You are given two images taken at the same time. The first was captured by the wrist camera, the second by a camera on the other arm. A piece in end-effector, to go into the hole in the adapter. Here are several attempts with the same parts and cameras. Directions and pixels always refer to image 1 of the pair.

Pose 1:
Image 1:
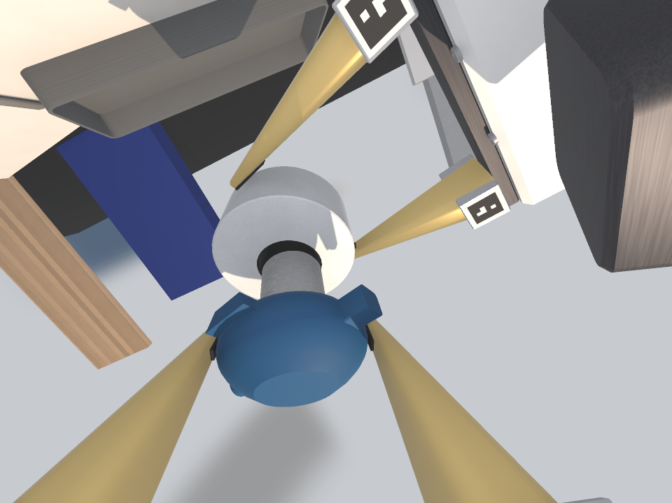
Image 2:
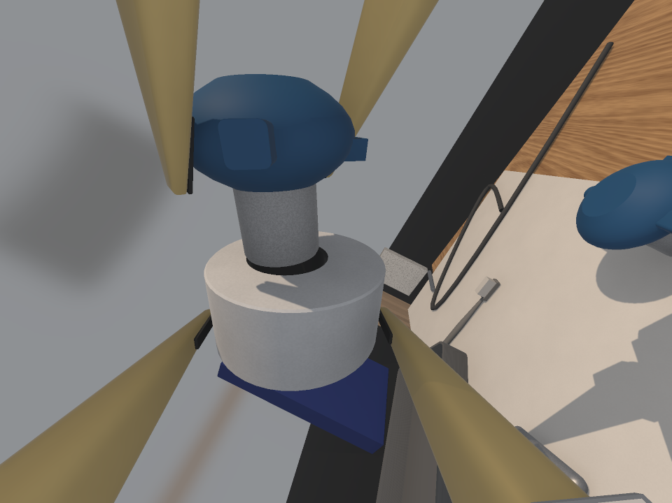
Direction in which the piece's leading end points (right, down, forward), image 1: [-0.16, -0.66, 0.74]

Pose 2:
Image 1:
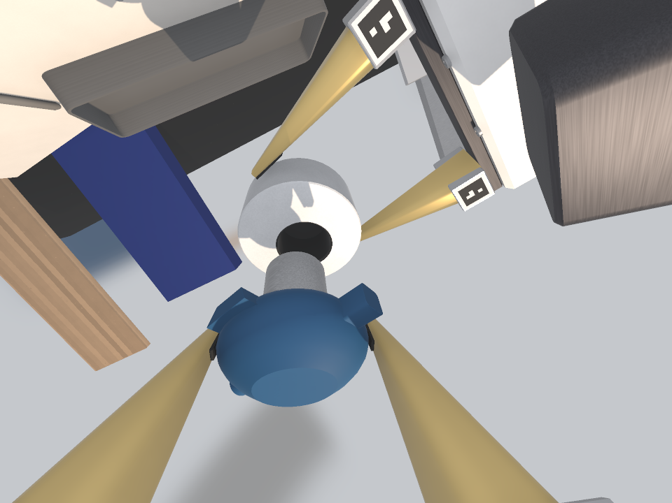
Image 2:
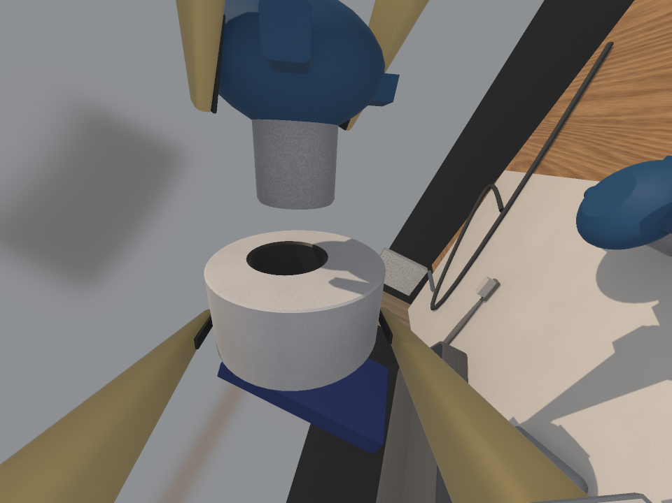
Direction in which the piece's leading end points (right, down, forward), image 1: [-0.12, -0.63, 0.77]

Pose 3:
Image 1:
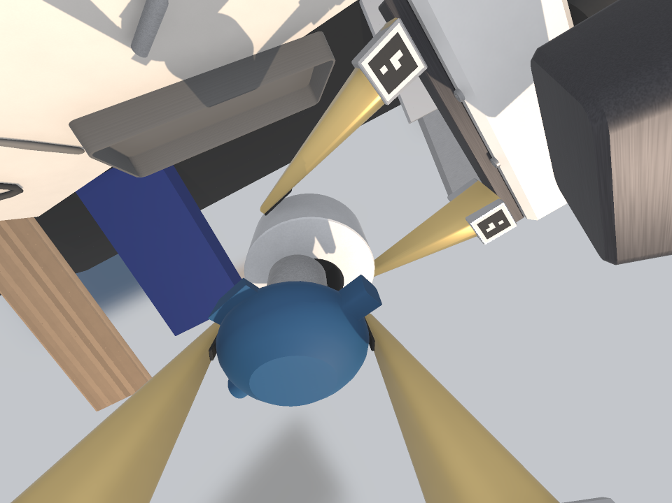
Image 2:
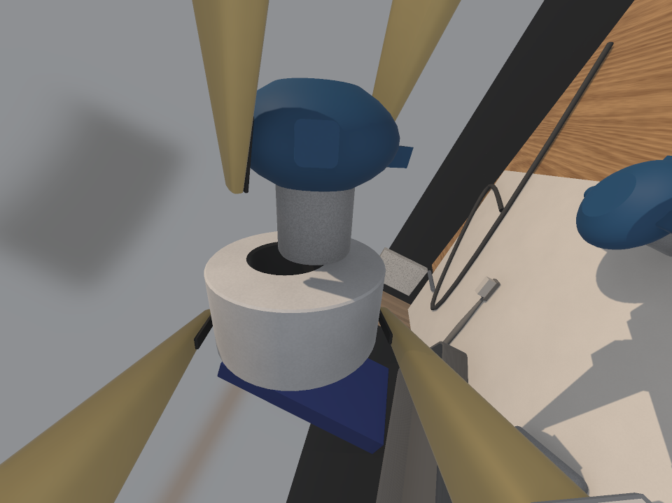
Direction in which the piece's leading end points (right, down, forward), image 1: [-0.10, -0.53, 0.84]

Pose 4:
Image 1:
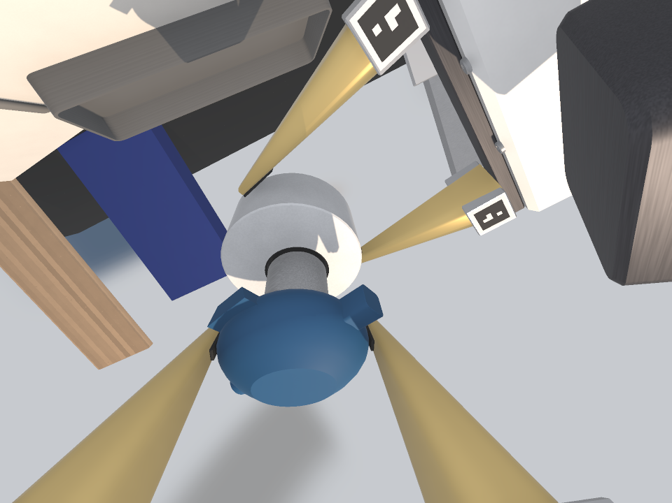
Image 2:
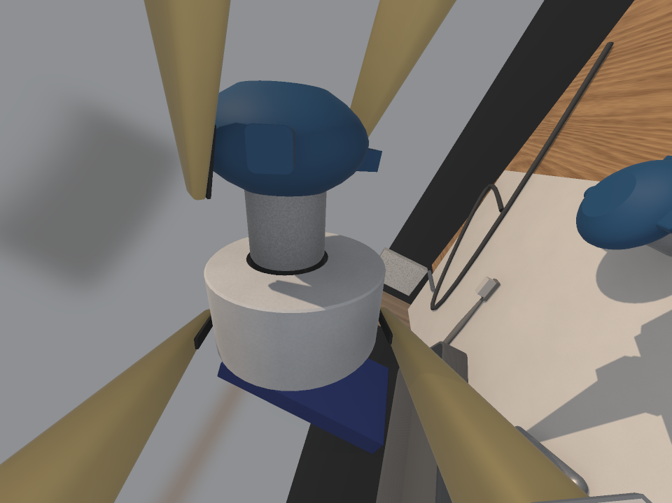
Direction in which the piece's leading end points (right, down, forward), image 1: [-0.10, -0.63, 0.77]

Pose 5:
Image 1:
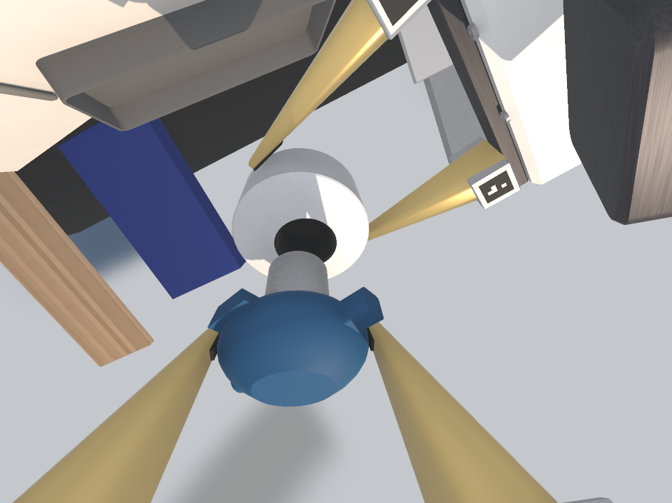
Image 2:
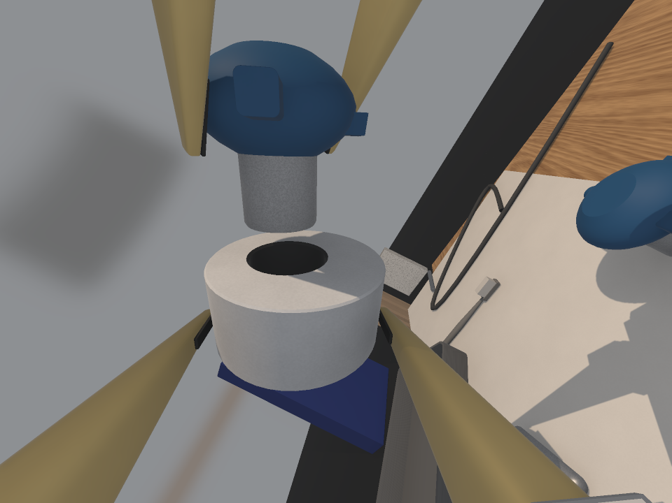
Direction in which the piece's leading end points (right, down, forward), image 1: [-0.09, -0.65, 0.76]

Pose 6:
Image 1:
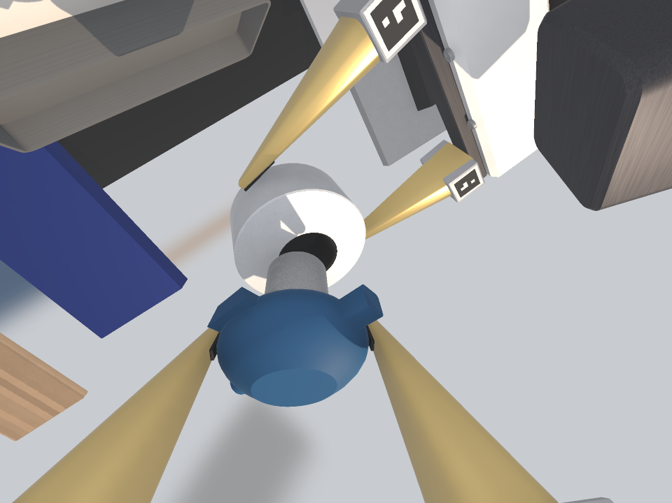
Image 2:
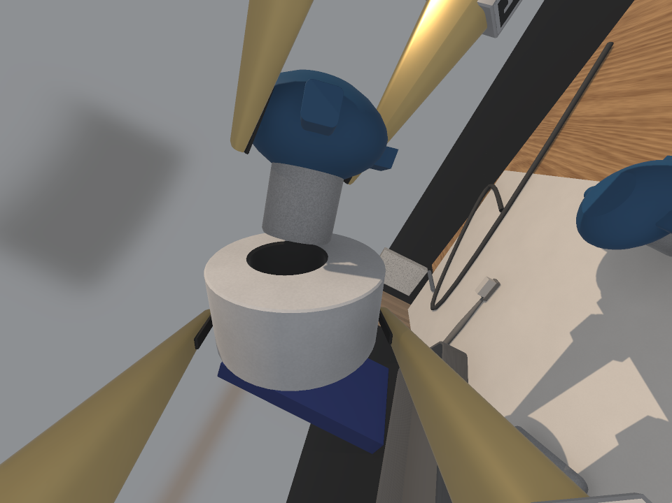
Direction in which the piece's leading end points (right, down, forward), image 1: [-0.10, -0.63, 0.77]
